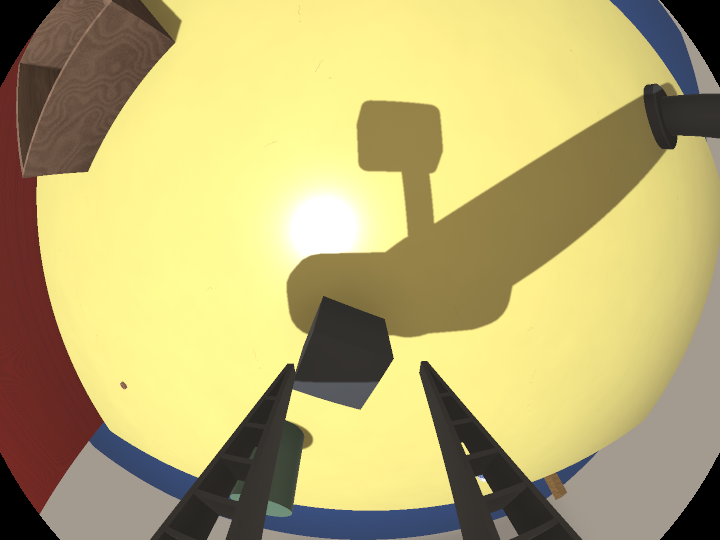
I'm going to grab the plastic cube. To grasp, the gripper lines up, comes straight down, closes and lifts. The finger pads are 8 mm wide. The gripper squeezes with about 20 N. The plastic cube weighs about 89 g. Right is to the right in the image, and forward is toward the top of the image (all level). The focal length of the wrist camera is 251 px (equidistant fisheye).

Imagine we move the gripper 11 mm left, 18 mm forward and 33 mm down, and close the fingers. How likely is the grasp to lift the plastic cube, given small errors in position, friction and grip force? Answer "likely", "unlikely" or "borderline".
unlikely
